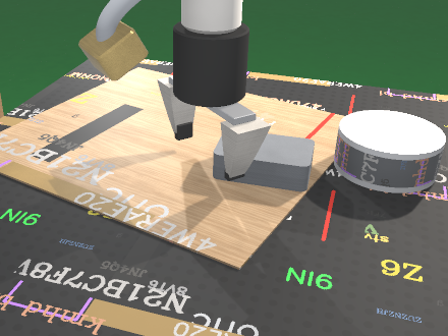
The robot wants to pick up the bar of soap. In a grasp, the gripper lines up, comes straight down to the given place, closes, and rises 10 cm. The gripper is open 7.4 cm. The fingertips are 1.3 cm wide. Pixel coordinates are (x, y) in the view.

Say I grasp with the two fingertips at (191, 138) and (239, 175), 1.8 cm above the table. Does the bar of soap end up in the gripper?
No
